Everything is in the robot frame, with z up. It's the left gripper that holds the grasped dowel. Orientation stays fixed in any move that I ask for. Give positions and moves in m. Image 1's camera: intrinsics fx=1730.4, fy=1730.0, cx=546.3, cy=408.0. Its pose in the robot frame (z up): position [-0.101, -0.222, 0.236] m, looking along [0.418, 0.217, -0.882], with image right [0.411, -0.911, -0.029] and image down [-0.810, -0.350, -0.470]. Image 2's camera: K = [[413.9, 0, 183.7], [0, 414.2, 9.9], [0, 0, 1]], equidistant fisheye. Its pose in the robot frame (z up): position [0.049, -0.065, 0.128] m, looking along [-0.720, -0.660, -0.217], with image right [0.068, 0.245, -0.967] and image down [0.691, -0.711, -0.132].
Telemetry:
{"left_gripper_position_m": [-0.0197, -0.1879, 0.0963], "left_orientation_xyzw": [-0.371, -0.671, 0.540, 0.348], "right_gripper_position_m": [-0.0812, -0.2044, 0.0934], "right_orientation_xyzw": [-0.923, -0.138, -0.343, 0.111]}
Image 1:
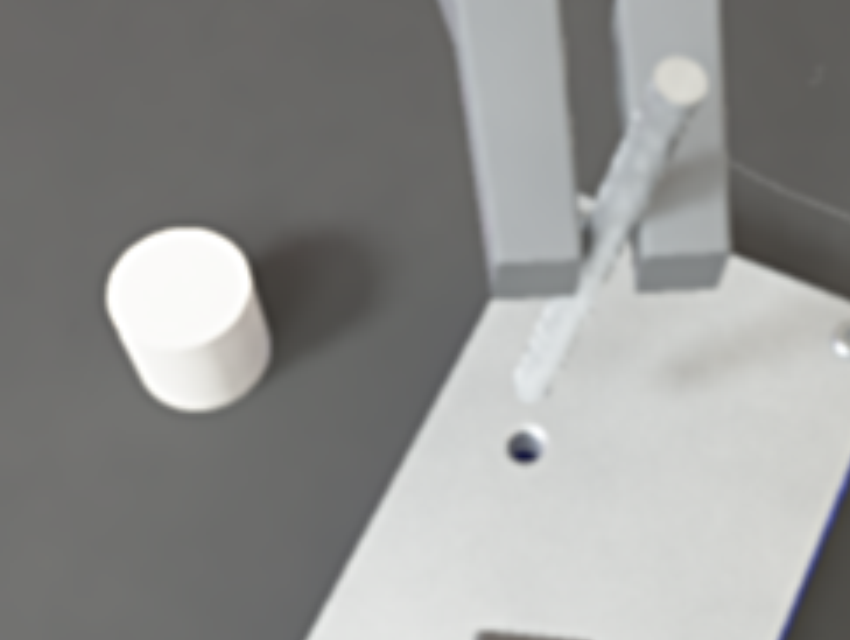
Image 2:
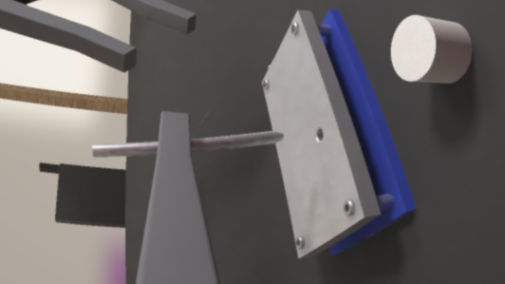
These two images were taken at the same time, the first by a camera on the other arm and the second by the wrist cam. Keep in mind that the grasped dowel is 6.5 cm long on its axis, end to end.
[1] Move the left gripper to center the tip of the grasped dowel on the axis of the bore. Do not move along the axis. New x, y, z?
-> [-0.0197, -0.1880, 0.0963]
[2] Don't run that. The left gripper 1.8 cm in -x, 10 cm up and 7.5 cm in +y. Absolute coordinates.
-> [-0.0377, -0.1129, 0.1963]
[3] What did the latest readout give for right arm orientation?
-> [-0.923, -0.138, -0.343, 0.111]
